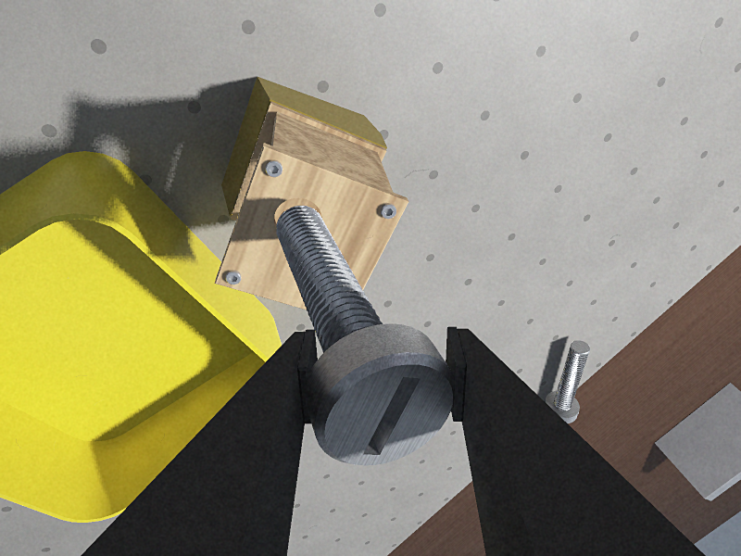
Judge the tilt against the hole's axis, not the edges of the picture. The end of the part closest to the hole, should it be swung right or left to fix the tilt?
It should be swung right.
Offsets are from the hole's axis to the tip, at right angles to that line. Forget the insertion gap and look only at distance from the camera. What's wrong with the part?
Too close to the camera.
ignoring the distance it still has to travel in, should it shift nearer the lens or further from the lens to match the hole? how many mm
further from the lens, 1.0 mm
